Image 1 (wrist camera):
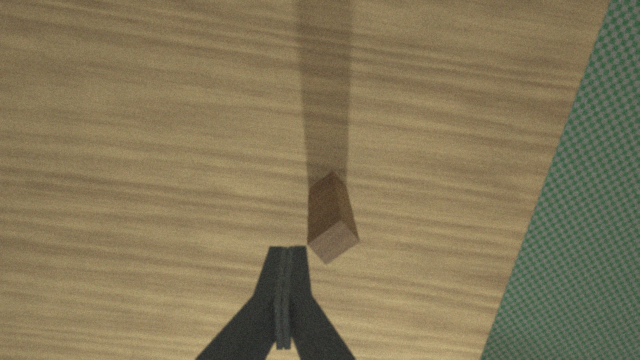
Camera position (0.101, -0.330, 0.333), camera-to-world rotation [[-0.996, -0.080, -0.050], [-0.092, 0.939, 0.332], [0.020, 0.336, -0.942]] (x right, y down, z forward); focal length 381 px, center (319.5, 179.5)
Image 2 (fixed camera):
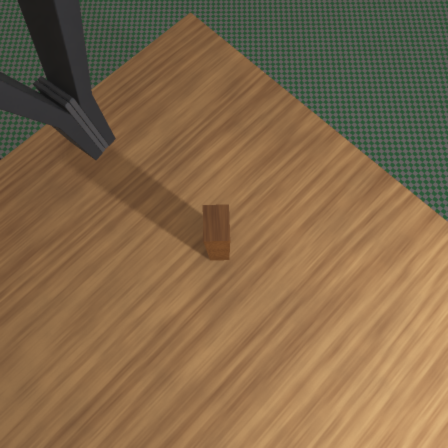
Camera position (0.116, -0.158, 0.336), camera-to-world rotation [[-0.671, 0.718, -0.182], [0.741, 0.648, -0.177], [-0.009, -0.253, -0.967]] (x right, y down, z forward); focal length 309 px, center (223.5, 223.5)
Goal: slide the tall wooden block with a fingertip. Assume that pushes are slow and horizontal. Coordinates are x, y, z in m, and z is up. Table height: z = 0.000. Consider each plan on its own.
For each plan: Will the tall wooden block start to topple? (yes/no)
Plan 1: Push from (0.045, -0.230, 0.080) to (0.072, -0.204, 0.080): yes
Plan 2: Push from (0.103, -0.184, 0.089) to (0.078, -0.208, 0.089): yes
